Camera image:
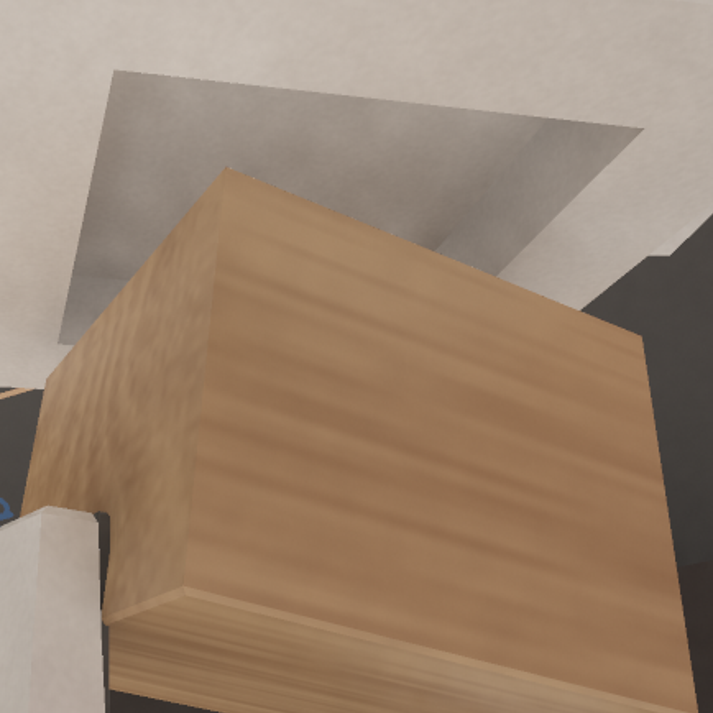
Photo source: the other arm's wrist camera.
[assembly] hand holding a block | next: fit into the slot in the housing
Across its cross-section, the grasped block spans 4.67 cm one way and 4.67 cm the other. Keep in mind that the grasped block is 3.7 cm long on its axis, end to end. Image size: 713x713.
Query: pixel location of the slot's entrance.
x=294, y=256
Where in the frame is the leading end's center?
x=304, y=357
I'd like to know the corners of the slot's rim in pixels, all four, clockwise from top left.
x=113, y=69, x=644, y=128, x=402, y=368, x=57, y=344
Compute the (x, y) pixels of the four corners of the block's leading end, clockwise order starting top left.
x=226, y=162, x=641, y=332, x=349, y=470, x=46, y=375
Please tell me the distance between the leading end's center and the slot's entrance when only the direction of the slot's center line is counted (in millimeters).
8.3
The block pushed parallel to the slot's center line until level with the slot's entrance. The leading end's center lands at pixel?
x=297, y=295
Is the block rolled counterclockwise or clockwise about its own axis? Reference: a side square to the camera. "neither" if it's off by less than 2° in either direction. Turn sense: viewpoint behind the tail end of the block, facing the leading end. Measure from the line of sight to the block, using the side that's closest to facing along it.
clockwise
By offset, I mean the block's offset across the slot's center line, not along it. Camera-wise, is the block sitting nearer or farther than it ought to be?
farther
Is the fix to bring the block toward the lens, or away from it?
Toward the lens, 8.1 mm.
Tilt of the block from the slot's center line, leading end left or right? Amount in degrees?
7° right
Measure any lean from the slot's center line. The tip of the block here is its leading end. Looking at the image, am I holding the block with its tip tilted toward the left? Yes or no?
No
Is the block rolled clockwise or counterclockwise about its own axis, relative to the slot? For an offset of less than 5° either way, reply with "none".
clockwise
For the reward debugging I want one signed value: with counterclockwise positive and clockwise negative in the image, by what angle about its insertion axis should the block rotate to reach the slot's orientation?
14°
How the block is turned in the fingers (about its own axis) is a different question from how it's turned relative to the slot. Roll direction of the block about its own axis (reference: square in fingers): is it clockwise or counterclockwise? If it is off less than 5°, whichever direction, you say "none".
counterclockwise
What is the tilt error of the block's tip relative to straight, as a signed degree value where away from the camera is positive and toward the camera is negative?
+3°
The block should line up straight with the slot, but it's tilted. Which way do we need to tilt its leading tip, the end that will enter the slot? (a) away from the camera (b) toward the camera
b
